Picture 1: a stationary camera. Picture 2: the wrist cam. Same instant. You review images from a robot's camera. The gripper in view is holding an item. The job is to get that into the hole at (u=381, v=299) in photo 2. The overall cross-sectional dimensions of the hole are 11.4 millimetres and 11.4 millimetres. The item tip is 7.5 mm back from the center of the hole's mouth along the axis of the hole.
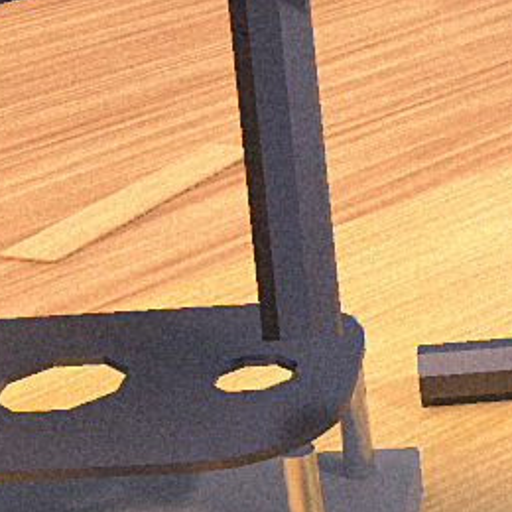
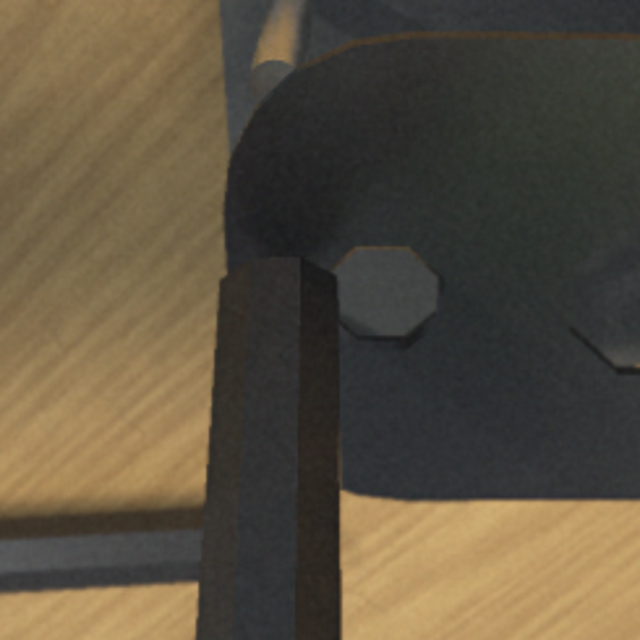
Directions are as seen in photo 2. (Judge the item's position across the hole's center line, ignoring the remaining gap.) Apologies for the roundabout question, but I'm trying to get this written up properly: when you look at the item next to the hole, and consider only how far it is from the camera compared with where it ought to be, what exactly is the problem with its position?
It's too close to the camera

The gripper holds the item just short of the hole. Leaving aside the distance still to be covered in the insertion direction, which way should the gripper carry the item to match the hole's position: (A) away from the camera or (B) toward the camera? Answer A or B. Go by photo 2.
A

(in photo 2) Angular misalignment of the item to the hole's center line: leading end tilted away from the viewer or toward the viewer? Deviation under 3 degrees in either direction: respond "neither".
toward

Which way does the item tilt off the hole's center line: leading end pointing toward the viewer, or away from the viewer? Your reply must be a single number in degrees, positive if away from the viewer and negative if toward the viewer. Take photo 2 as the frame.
-20

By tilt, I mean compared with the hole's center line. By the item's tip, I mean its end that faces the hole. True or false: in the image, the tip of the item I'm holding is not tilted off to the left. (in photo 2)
False

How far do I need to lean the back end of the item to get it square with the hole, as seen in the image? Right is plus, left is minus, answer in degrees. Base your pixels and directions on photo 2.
-4°
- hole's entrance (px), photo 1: (252, 372)
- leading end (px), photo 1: (303, 337)
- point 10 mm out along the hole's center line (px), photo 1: (243, 308)
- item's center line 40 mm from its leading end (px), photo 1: (274, 51)
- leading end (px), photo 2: (280, 291)
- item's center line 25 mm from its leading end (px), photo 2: (273, 550)
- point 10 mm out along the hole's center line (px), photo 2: (381, 361)
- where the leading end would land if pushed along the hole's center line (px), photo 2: (286, 247)
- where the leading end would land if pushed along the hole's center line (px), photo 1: (309, 386)
